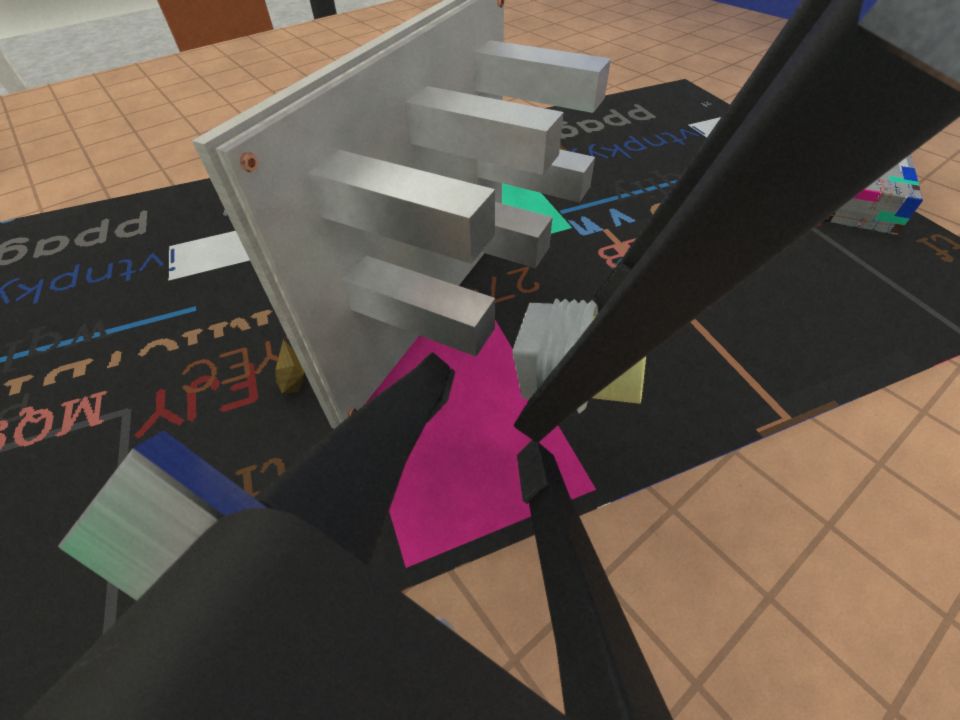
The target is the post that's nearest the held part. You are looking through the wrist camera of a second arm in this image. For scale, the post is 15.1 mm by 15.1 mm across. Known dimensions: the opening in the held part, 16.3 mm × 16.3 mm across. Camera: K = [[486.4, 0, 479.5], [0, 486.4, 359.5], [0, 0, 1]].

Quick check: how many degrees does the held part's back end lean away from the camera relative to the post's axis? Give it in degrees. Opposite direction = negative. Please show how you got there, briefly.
If it were straight, the held part would be seen about 77° from end-on
It's seen about 75° from end-on
Its back end leans 77 - 75 = 2° toward the camera, so its leading end points away from the camera
=> -2
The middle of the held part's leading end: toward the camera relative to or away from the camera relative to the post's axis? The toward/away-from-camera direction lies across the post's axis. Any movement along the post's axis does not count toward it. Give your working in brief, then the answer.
Leading end at (525, 350), post at (485, 327)
Gap along the axis ≈ 15.3 mm
Pushed straight on, it lands at (486, 336)
Its miss has a component of 3.7 px away from the camera
Scale that way ≈ 0.91 px/mm
Offset = 3.7 / 0.91 = 4.1 mm
=> away
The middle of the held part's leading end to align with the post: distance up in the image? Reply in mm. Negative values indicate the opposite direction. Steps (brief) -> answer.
Leading end at (525, 350), post at (485, 327)
Gap along the axis ≈ 15.3 mm
Pushed straight on, it lands at (486, 336)
Its miss has a component of 7.9 px down in the image
Scale that way ≈ 2.86 px/mm
Offset = 7.9 / 2.86 = 2.8 mm
=> 2.8
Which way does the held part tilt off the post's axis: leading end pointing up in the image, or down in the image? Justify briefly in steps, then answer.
Leading end at (525, 350)
30 mm back along its center line: (615, 358)
If it were straight, that would be at (610, 381)
The difference has a component of 23.4 px up in the image
At about 3.09 px/mm, that's 23.4 / 3.09 = 7.6 mm
Its back end leans asin(7.6 / 30) = 15° that way, so its leading end points down in the image
=> down
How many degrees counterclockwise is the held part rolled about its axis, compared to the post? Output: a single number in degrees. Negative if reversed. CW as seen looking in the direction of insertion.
0
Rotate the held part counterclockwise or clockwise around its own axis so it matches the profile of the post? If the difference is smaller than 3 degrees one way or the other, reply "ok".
ok
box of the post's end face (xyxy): [474, 298, 495, 356]
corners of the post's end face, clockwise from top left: (495, 298), (495, 328), (476, 356), (474, 327)
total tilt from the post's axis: 15 degrees
